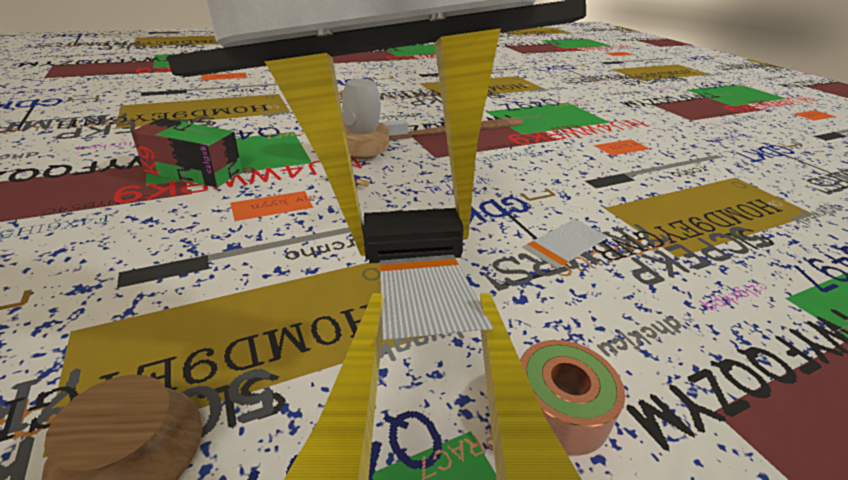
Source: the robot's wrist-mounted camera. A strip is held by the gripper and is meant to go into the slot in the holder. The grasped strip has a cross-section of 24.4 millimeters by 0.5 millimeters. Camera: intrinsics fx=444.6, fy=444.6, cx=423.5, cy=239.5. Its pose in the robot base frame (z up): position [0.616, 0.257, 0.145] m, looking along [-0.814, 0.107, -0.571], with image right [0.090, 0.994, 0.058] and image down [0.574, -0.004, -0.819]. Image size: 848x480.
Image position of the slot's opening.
(415, 251)
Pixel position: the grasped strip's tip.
(417, 258)
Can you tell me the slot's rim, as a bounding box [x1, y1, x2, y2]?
[378, 246, 452, 255]
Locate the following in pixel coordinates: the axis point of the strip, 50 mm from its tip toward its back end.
(437, 330)
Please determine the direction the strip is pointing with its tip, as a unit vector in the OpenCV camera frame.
[-0.11, -0.28, 0.95]
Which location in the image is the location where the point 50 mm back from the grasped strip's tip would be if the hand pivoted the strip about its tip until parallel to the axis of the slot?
(435, 363)
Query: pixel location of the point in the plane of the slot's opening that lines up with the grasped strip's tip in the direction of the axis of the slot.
(415, 251)
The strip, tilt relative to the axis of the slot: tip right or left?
Left
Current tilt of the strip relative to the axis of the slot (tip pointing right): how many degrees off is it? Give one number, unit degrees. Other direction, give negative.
-2
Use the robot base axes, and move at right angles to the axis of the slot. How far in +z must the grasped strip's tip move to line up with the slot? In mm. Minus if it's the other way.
0.1
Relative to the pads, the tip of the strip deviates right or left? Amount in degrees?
Left, 7°
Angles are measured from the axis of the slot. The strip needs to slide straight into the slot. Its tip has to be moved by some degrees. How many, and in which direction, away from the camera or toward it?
10 degrees, toward the camera.
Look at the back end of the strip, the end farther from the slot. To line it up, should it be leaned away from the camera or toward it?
Away
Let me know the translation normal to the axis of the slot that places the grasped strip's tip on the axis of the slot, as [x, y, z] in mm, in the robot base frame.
[0.0, -0.1, 0.1]
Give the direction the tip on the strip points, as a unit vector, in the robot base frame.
[-0.95, 0.00, -0.32]
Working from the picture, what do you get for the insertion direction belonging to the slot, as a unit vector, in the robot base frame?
[-0.99, 0.00, -0.15]
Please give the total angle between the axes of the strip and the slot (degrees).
10°
